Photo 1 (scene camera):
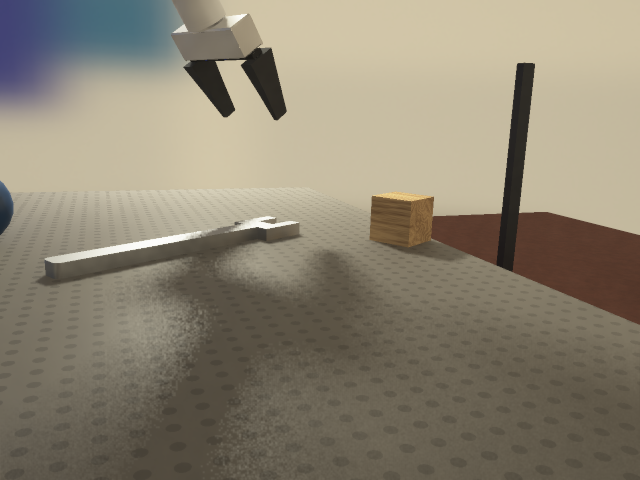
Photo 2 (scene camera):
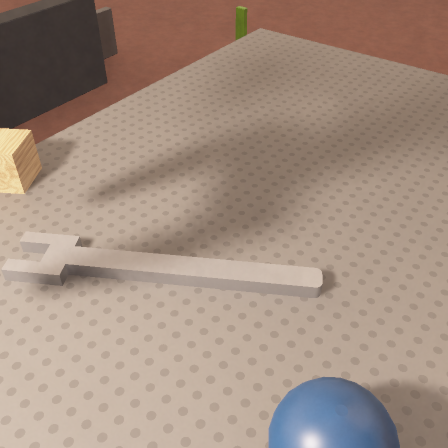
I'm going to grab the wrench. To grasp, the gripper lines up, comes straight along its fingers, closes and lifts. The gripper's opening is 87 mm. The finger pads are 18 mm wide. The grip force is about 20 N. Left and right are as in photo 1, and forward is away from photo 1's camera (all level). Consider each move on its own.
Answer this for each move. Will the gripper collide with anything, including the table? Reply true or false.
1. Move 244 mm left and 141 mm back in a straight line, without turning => false
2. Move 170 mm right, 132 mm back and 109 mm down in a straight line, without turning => true
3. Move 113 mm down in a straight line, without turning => false
